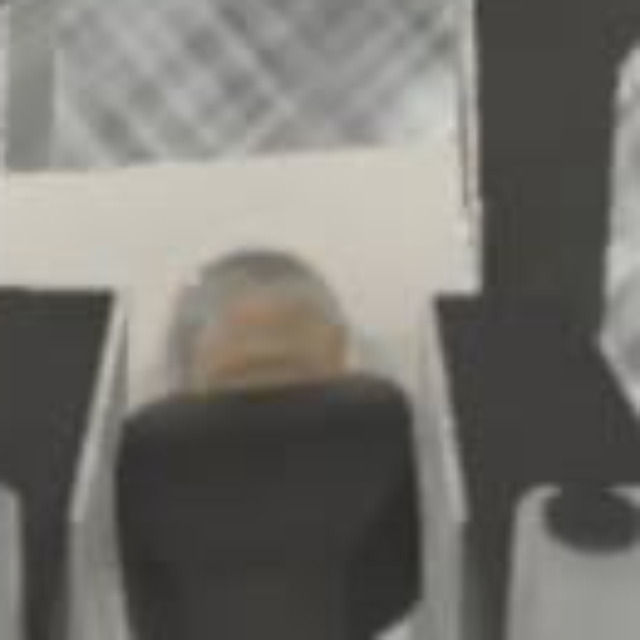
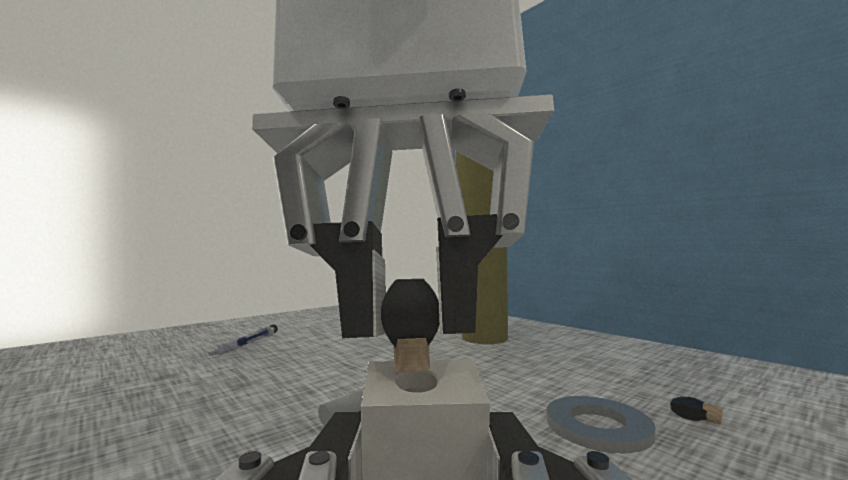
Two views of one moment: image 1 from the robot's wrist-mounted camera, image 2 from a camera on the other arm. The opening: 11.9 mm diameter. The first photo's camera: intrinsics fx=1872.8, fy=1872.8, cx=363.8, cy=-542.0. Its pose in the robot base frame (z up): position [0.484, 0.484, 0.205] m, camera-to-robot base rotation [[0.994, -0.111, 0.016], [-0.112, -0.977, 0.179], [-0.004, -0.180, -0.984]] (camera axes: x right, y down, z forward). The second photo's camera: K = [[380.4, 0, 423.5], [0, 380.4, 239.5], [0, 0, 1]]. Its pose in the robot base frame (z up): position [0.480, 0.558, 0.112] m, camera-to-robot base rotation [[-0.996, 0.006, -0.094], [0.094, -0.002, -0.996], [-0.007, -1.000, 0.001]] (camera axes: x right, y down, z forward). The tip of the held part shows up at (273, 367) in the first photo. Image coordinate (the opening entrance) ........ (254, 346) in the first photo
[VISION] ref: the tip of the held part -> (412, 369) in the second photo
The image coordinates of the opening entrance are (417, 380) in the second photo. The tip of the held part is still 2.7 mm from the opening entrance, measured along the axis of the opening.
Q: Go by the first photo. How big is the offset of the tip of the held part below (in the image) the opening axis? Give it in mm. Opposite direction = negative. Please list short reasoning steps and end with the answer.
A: Tip at (273, 367), opening at (254, 346)
Gap along the axis ≈ 2.7 mm
Pushed straight in, it lands at (275, 363)
Its miss has a component of 16.1 px toward the bottom of the picture
Scale that way ≈ 16.59 px/mm
Offset = 16.1 / 16.59 = 1.0 mm
Answer: 1.0
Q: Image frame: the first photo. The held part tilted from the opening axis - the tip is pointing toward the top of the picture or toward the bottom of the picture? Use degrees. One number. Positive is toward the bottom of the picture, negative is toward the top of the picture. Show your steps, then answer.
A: Tip at (273, 367)
20 mm back along its center line: (268, 548)
If it were straight, that would be at (247, 406)
The difference has a component of 145.3 px toward the bottom of the picture
At about 20.57 px/mm, that's 145.3 / 20.57 = 7.1 mm
Its rear end leans asin(7.1 / 20) = 21° that way, so its tip points toward the top of the picture
Answer: -21
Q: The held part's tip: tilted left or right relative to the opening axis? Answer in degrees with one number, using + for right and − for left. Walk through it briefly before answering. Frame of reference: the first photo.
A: Tip at (273, 367)
20 mm back along its center line: (268, 548)
If it were straight, that would be at (247, 406)
The difference has a component of 20.7 px right
At about 18.23 px/mm, that's 20.7 / 18.23 = 1.1 mm
Its rear end leans asin(1.1 / 20) = 3° that way, so its tip points left
Answer: -3
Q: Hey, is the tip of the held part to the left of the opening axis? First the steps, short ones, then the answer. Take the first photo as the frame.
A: Tip at (273, 367), opening at (254, 346)
Gap along the axis ≈ 2.7 mm
Pushed straight in, it lands at (275, 363)
Its miss has a component of 21.4 px right
Scale that way ≈ 15.0 px/mm
Offset = 21.4 / 15.0 = 1.4 mm
Answer: no
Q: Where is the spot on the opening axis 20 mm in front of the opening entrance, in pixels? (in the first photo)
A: (227, 381)
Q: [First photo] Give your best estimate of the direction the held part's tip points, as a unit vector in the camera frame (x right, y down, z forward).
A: [-0.03, -0.01, 1.00]
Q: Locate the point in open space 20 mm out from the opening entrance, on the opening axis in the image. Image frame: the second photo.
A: (417, 313)
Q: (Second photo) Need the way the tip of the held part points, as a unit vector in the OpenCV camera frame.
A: [0.04, 0.98, -0.19]
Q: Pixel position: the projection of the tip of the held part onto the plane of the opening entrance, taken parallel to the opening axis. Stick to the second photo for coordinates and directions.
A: (412, 378)
